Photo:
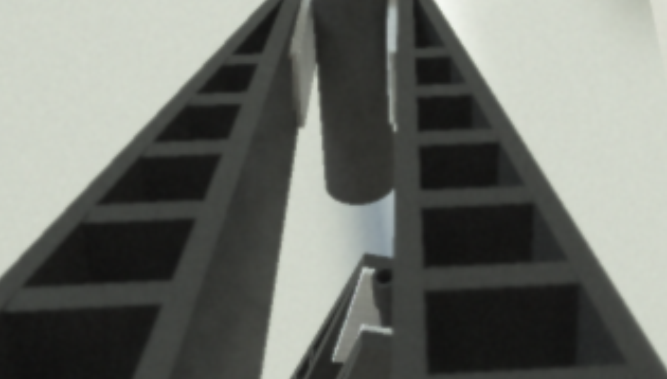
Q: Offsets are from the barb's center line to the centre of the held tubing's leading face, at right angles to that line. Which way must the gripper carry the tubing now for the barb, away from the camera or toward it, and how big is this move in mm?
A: Away from the camera, 3 mm.
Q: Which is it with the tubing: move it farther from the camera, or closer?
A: Move it farther from the camera, 3 mm.
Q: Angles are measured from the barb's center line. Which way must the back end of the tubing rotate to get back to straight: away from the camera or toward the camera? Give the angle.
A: Toward the camera, 3°
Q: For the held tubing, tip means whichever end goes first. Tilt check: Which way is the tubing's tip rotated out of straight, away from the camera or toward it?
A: The tip is rotated 3° toward the camera.
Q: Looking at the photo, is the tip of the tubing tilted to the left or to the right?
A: To the left.
